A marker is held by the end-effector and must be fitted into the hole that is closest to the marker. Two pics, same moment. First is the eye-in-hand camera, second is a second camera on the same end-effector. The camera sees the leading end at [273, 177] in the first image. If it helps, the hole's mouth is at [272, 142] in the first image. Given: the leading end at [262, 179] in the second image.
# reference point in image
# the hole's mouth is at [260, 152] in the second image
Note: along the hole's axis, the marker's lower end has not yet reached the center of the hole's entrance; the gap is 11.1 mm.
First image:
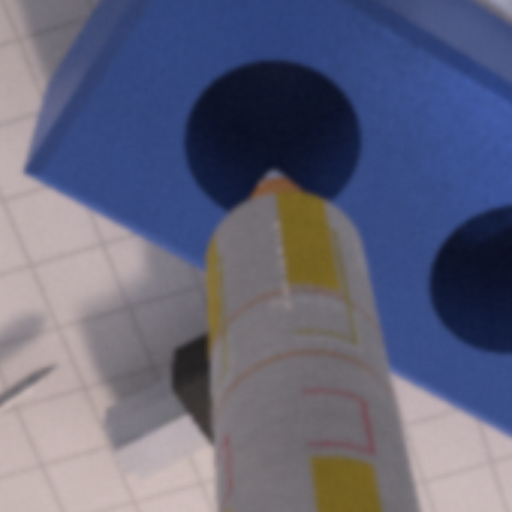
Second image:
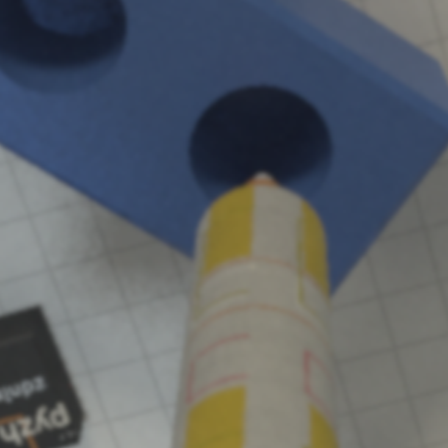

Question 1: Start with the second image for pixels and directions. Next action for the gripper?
Tilt the marker's back end 2.0° to the right, pivoting on its leading end. Then push it straight in.
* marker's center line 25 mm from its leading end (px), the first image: [285, 267]
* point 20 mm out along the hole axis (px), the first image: [276, 206]
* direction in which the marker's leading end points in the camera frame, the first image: [-0.09, -0.43, 0.90]
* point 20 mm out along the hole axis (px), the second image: [263, 202]
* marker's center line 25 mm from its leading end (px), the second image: [260, 247]
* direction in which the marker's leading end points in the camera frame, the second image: [0.05, -0.34, 0.94]
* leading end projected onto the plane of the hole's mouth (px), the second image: [261, 152]
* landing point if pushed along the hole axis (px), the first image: [272, 143]
